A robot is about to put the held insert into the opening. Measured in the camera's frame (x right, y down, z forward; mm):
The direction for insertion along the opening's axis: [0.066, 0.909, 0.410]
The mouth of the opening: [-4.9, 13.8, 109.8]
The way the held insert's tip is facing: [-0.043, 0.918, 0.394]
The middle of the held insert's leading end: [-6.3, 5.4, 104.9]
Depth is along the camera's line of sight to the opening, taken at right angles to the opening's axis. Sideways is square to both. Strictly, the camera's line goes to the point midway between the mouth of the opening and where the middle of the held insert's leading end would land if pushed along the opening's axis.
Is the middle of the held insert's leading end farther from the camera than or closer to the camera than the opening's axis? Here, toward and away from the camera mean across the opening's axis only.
Closer

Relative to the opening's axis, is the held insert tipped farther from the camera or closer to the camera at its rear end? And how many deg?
0 deg

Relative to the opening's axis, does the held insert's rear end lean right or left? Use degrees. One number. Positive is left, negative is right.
-6

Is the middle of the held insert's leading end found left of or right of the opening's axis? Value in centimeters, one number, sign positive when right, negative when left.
-0.08
